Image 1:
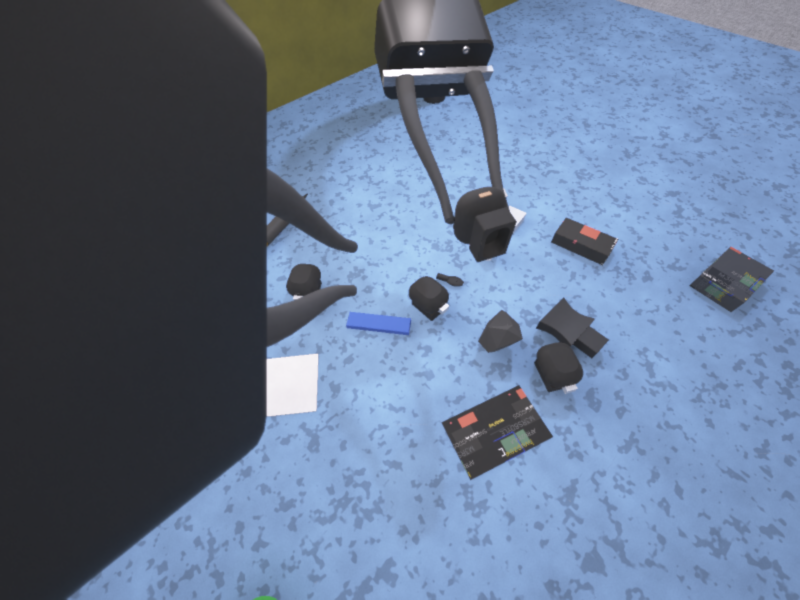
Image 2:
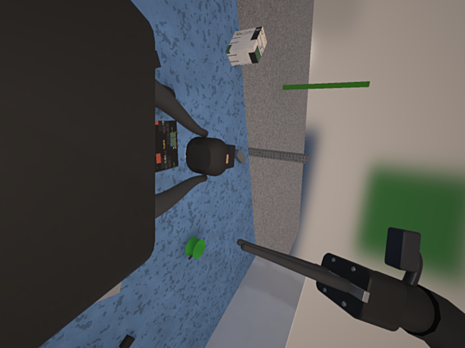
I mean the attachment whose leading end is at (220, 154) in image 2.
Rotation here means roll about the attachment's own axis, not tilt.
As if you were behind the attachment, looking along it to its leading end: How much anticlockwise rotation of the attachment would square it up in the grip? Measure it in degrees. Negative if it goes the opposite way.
6
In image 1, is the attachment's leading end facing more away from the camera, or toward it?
toward
